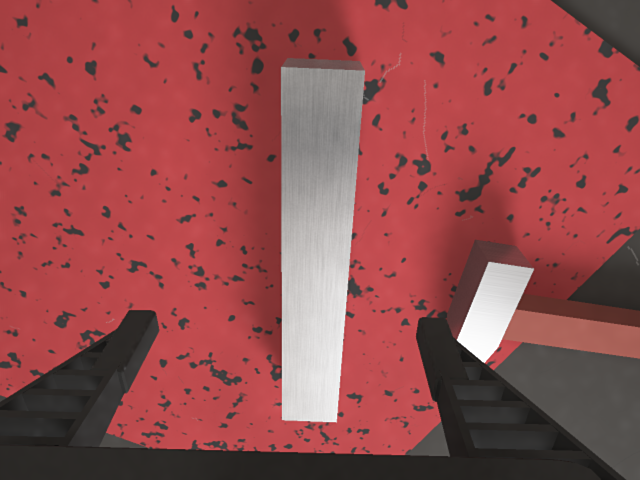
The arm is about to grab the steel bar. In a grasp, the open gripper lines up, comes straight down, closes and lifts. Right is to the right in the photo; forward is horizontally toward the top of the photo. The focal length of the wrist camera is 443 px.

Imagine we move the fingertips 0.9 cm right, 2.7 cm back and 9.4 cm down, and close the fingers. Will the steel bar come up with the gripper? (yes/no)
yes
